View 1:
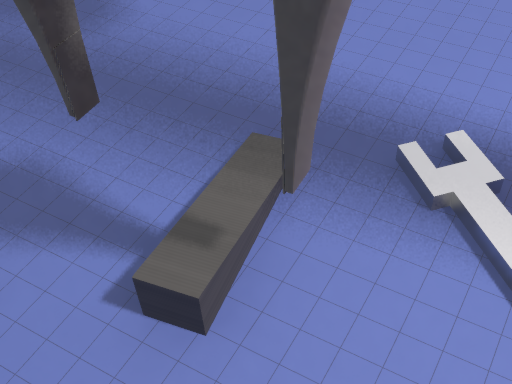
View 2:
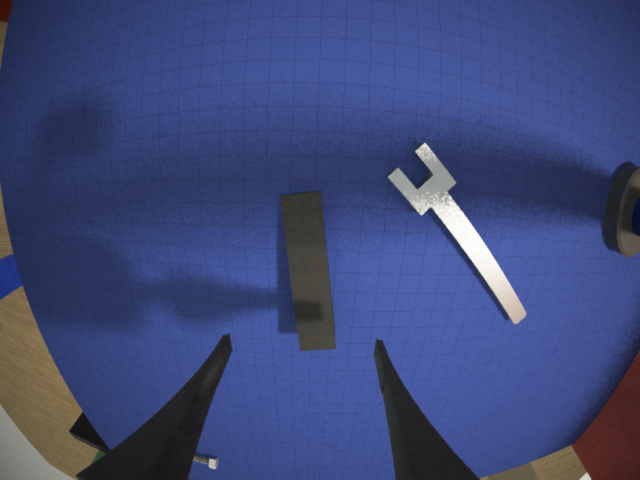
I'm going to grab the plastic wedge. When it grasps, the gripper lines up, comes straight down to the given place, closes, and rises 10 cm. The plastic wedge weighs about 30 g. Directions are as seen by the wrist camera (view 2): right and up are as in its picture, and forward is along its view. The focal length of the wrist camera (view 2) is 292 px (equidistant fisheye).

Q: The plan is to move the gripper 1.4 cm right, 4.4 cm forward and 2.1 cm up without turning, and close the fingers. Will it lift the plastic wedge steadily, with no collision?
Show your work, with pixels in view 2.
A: Open fingertips: [268, 292] and [384, 294]
Their height above the table: 0.8 cm
Way in: clear.
The fingers overlap it by 0.9 cm from their tips.
Width at the pads: 2.5 cm
Once gripped, the pads press on it head-on.
Weight: about 30 g
Center of mass: [312, 291], 0.1 cm horizontally from the middle of where it's gripped
The pads can hold that.
Answer: Yes
